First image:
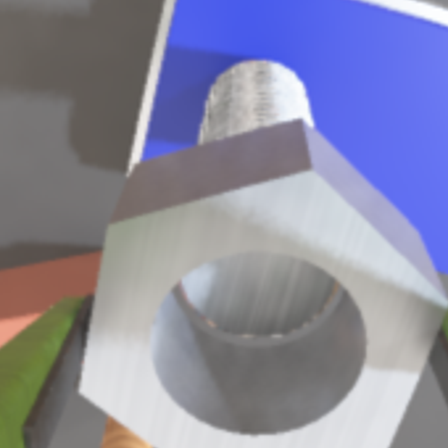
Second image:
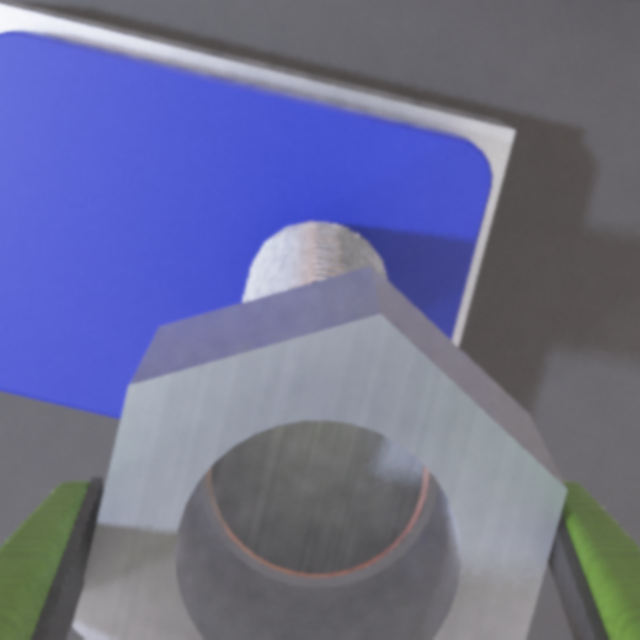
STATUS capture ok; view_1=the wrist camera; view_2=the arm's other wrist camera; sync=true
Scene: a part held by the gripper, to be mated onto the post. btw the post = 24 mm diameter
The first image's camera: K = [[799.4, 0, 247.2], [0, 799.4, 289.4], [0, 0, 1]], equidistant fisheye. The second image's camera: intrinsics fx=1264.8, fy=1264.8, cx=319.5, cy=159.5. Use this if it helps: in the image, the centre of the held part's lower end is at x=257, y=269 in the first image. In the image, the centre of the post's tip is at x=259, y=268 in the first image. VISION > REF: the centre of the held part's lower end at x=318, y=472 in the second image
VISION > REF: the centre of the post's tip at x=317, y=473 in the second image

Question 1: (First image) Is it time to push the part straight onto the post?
Yes. It's lined up and straight, so push it straight on.
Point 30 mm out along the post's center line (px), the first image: x=260, y=397
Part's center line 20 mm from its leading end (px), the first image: x=258, y=348
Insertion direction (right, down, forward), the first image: [0.01, -0.47, 0.88]
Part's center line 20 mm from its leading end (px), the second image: x=318, y=556
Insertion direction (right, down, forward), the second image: [0.00, -0.12, 0.99]
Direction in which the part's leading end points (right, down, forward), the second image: [0.00, -0.12, 0.99]
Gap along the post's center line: 0 mm
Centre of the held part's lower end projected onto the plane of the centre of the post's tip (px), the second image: x=318, y=471
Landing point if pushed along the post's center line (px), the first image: x=257, y=269
